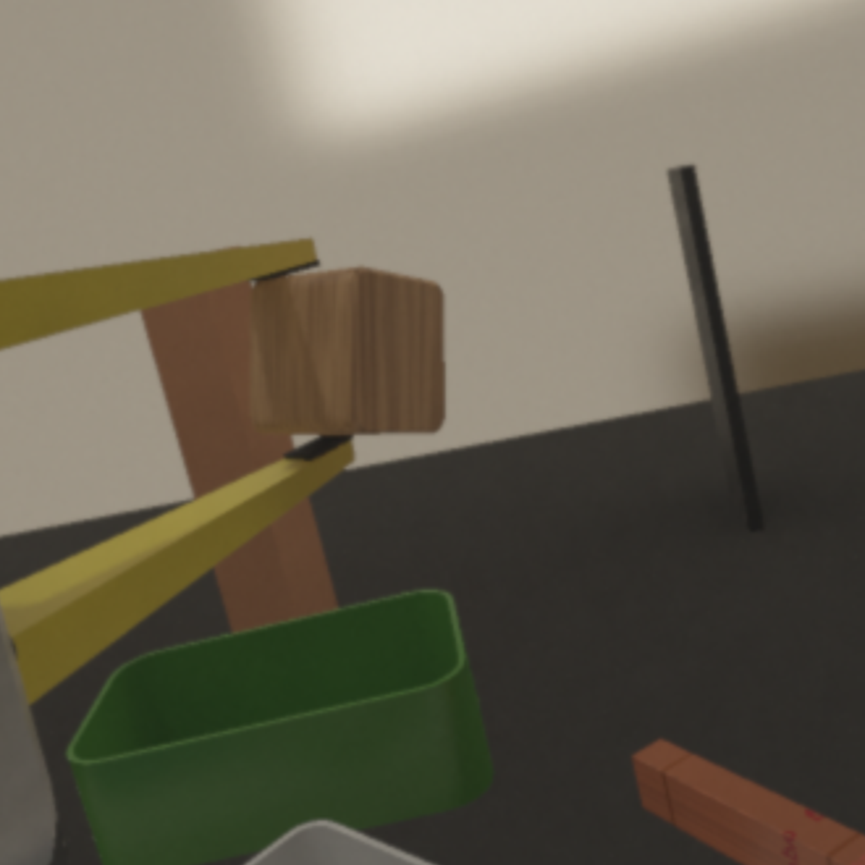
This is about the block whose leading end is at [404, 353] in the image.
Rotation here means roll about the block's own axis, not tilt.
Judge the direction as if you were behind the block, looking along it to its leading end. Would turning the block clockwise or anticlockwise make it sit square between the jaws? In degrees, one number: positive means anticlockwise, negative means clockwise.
-17.0
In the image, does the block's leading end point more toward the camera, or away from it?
Toward
